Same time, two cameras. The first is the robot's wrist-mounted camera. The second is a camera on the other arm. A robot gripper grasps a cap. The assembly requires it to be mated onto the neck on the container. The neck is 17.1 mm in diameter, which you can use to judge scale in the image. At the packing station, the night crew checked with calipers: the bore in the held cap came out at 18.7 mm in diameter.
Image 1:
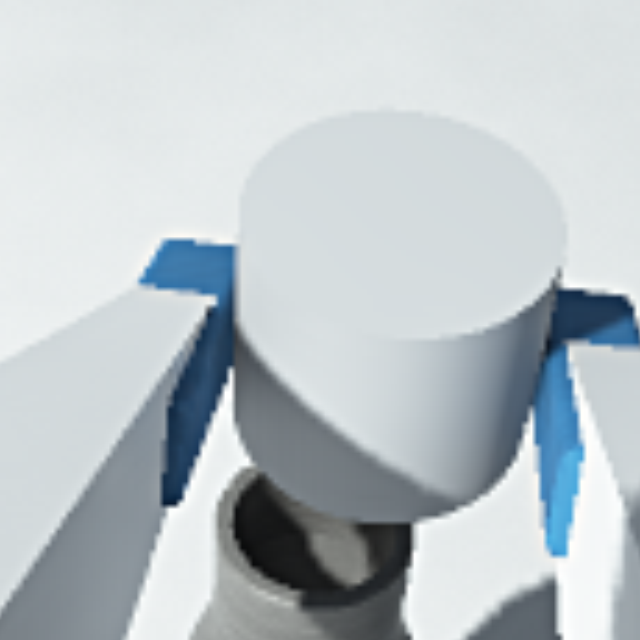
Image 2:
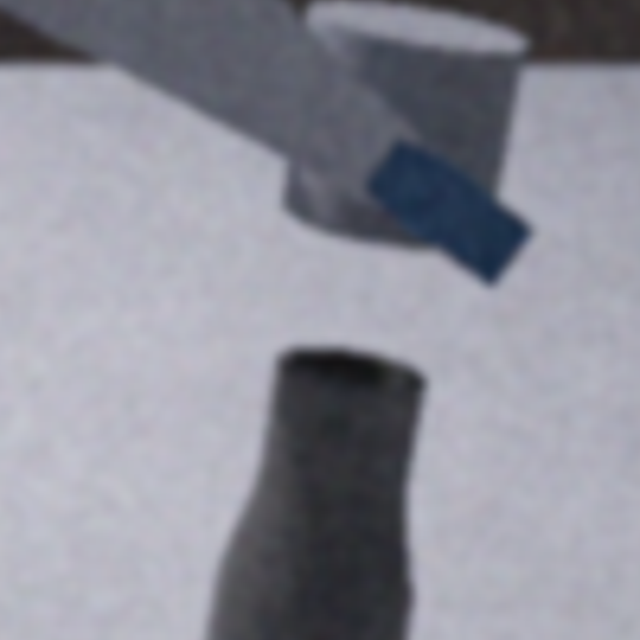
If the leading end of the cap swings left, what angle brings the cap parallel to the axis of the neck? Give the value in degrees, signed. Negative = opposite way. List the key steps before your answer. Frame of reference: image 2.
Leading end at (384, 225)
20 mm back along its center line: (417, 30)
If it were straight, that would be at (417, 30)
The difference has a component of 0.0 px right
At about 9.73 px/mm, that's 0.0 / 9.73 = 0.0 mm
Its tail end leans asin(0.0 / 20) = 0° that way
Final answer: 0
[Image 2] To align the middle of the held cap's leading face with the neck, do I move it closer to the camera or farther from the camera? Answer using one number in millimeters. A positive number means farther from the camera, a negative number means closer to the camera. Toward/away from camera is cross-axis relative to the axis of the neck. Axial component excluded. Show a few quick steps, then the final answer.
Image 2: leading end at (384, 225), neck at (352, 366)
Image 1: leading end at (379, 407), neck at (315, 523)
Let g be the gap along the axis, d the offset away from image 2's camera, and s the offset to the right in image 2
s ≈ 1.0 mm
In image 2 it looks 14.9 mm out along the axis: 0.97 g + 0.25 d = 14.9
In image 1 it looks 4.1 mm across the axis (right is positive): -0.95 d + 0.32 s = 4.1
Solving: g = 16.4 mm, d = -4.0 mm
Final answer: +4.0
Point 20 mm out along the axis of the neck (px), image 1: (329, 369)
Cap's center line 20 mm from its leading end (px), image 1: (403, 221)
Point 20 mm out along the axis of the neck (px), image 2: (382, 182)
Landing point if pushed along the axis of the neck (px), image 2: (359, 377)
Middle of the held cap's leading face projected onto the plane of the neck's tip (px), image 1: (363, 531)
